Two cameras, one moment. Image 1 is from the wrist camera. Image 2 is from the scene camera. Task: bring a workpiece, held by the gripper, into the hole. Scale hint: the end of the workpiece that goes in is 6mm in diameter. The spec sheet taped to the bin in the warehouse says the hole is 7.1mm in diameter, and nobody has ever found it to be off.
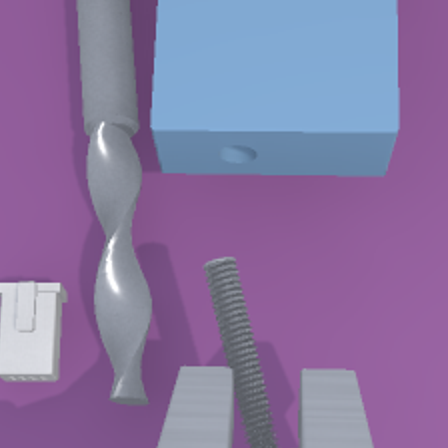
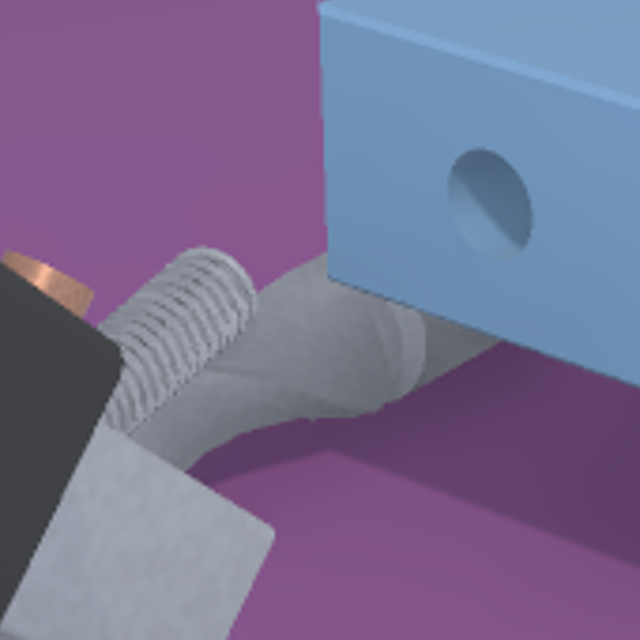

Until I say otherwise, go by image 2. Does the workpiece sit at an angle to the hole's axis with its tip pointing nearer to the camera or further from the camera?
further
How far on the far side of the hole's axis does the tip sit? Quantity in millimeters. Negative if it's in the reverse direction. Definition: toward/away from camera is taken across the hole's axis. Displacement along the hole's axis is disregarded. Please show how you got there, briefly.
Image 2: tip at (216, 290), hole at (489, 204)
Image 1: tip at (219, 261), hole at (237, 154)
Let g be the gap along the axis, d the offset away from image 2's camera, and s the offset downward in image 2
s ≈ -1.5 mm
In image 2 it looks 16.7 mm out along the axis: 0.74 g + 0.68 d = 16.7
In image 1 it looks -2.6 mm across the axis (right is positive): -0.85 d + 0.53 s = -2.6
Solving: g = 20.6 mm, d = 2.1 mm
Answer: 2.1
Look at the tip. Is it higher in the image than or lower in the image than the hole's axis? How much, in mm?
1.5 mm higher
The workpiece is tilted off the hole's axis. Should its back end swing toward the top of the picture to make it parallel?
yes
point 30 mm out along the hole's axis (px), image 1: (232, 314)
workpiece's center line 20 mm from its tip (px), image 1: (245, 372)
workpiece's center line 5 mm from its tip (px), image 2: (172, 328)
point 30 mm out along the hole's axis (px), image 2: (129, 353)
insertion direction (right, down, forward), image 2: [0.68, -0.33, 0.65]
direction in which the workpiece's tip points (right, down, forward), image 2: [0.47, -0.48, 0.74]
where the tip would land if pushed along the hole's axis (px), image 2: (458, 191)
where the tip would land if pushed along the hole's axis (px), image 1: (223, 153)
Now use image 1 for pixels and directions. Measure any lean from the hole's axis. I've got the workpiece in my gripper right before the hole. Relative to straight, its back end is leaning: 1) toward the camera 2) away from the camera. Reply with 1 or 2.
2
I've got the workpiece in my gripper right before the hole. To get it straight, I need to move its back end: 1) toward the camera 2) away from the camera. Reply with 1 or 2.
1
